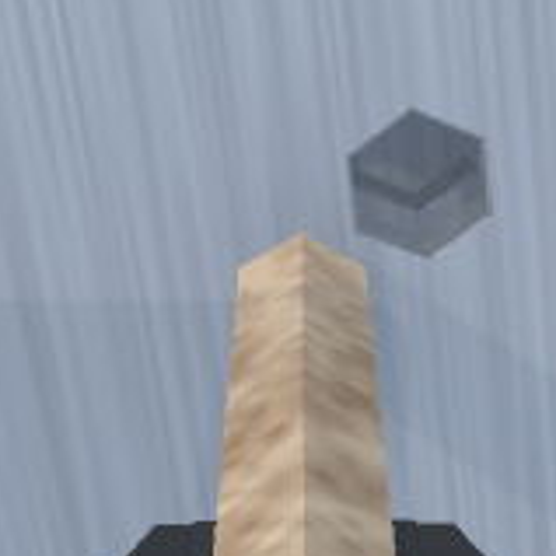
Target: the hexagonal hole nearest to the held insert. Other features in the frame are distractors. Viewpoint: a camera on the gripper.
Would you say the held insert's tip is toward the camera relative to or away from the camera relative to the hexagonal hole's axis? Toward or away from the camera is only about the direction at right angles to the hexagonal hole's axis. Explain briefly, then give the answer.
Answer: Tip at (302, 302), hexagonal hole at (419, 188)
Gap along the axis ≈ 3.4 mm
Pushed straight in, it lands at (302, 290)
Its miss has a component of 89.0 px away from the camera
Scale that way ≈ 9.38 px/mm
Offset = 89.0 / 9.38 = 9.5 mm
Final answer: away
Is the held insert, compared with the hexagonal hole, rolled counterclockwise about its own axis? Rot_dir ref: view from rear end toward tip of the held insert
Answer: no
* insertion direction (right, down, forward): [0.02, -0.46, 0.89]
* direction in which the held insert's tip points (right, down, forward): [0.02, -0.46, 0.89]
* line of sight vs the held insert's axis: 20°
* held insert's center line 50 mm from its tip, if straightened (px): (303, 528)
